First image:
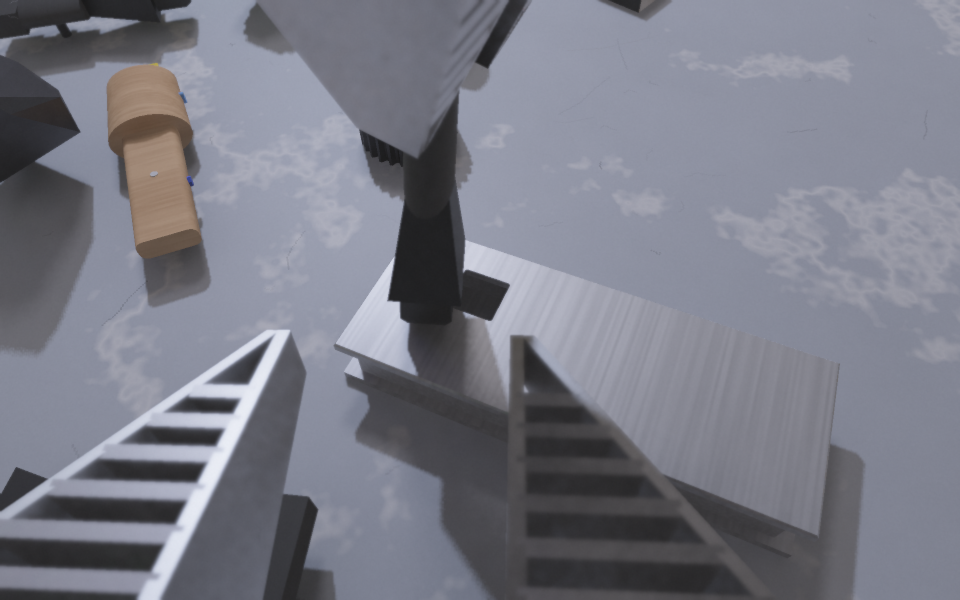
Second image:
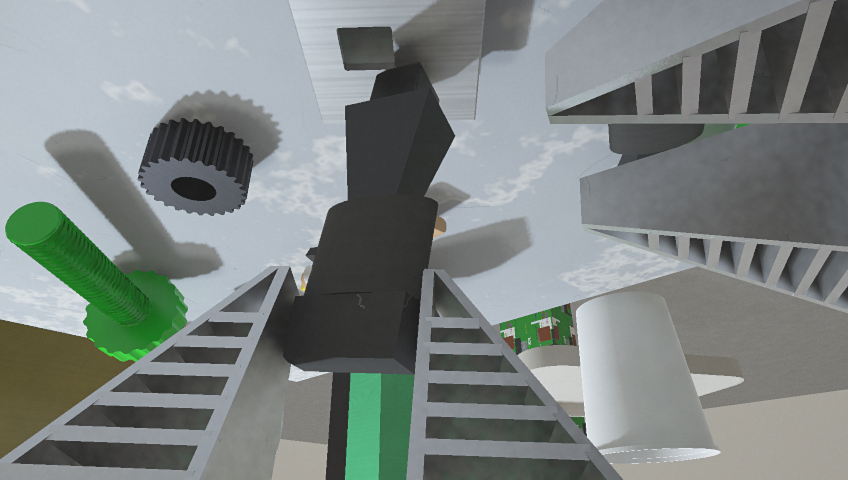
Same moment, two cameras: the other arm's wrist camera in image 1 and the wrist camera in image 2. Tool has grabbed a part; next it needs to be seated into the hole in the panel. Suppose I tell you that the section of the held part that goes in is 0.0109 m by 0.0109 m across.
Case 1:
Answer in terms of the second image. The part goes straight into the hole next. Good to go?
No. Swing the part's rear end 9 deg right, pivoting on its tip. Roll it 22 deg clockwise, as seen from its rear end. Shift the part 0.95 cm left and 0.72 cm to the near side. Then push it straight in.
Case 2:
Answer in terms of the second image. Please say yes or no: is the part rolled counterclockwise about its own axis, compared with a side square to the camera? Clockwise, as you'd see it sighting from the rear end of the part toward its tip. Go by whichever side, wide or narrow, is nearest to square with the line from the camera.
Yes
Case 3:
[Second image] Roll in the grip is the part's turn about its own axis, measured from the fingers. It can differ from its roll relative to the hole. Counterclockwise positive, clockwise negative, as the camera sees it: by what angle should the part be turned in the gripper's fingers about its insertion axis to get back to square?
-22°
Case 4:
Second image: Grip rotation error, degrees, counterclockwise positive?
+22°
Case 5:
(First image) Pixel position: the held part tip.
(427, 309)
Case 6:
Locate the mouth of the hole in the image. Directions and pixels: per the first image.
(478, 294)
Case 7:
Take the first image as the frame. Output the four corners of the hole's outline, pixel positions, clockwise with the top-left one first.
(465, 268), (510, 284), (491, 322), (444, 305)
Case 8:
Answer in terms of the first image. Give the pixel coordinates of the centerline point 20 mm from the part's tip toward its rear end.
(428, 239)
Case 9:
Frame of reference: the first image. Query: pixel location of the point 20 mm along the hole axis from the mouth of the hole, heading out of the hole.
(476, 234)
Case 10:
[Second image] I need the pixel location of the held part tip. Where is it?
(410, 81)
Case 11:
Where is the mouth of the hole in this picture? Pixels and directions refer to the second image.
(366, 49)
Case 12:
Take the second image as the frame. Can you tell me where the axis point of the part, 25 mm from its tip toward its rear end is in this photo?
(389, 169)
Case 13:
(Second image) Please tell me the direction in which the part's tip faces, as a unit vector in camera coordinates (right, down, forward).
[0.15, -0.86, 0.49]
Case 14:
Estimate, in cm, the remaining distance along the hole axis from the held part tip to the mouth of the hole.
0.11 cm
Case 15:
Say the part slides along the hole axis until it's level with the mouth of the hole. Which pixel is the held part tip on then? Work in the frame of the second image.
(410, 77)
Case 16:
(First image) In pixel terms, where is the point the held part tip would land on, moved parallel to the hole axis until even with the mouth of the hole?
(428, 311)
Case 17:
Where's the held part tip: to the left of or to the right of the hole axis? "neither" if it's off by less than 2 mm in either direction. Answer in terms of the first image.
Left
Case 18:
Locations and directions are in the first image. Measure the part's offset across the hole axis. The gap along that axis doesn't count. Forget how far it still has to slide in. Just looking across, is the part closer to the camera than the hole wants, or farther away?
closer
